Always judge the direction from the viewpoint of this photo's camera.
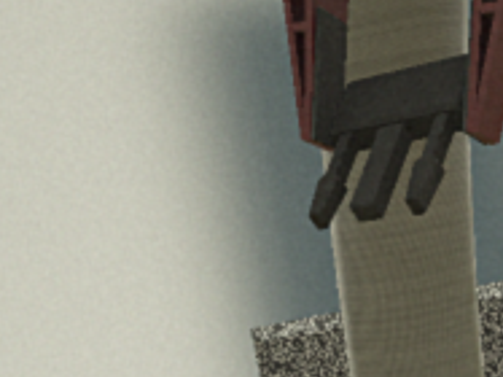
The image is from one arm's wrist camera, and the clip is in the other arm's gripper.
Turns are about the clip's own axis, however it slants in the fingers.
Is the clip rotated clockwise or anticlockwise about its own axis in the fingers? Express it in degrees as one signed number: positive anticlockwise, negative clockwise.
+9
